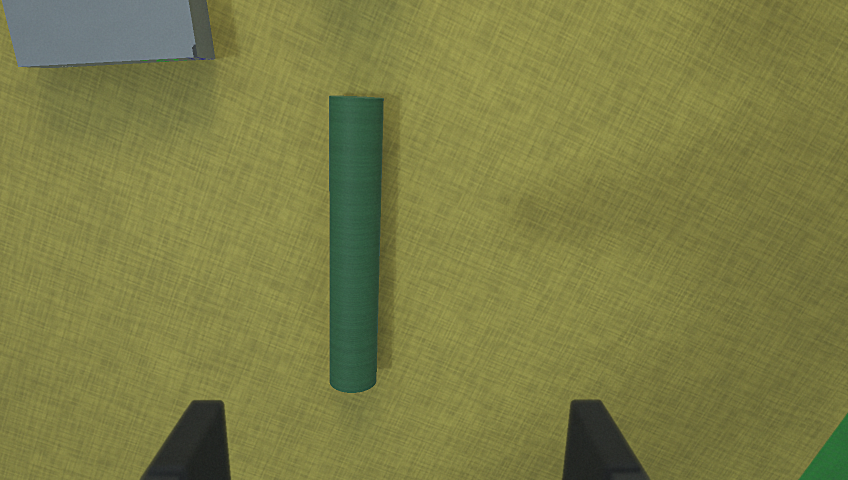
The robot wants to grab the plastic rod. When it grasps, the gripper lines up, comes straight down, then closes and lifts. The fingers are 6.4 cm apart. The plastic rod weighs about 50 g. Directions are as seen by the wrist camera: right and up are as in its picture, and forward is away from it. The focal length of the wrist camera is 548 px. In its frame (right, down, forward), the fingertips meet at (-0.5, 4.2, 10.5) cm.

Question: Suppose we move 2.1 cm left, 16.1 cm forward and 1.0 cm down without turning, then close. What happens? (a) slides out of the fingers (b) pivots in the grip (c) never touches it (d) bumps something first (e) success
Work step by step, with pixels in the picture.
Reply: Open fingertips: (304, 347) and (436, 347)
Their height above the table: 0.9 cm
Way in: clear.
The fingers overlap it by 1.4 cm from their tips.
Width at the pads: 2.3 cm
Once gripped, the pads press on it head-on.
Weight: about 50 g
Center of mass: (354, 249), 5.1 cm horizontally from the middle of where it's gripped
The pads can hold that.
Answer: e
